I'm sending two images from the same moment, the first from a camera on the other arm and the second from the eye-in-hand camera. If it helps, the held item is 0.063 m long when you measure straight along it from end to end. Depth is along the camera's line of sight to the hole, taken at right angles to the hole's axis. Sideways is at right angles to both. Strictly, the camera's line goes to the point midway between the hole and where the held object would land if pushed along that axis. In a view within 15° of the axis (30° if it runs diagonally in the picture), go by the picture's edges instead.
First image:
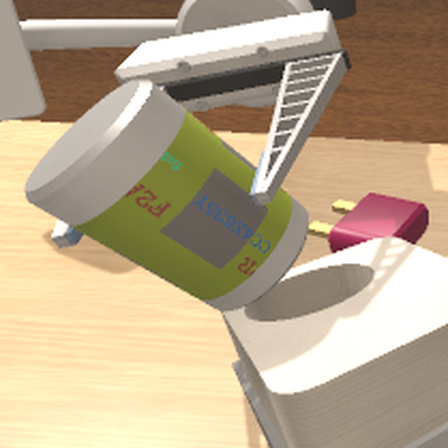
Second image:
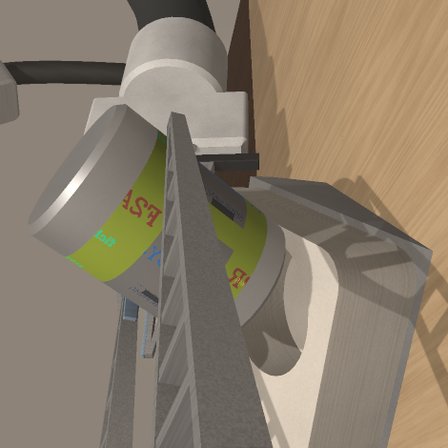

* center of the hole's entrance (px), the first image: (311, 289)
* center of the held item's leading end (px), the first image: (263, 257)
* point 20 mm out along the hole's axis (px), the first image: (294, 238)
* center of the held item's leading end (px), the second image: (237, 284)
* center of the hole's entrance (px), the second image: (267, 306)
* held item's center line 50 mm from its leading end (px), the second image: (109, 191)
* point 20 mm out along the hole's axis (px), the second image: (213, 309)
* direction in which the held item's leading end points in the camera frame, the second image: [0.76, 0.56, 0.32]
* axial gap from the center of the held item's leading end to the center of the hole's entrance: 15.8 mm
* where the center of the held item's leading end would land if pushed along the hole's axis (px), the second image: (280, 282)
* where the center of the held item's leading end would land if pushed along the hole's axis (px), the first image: (277, 297)

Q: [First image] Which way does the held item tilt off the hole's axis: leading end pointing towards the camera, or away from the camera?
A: away
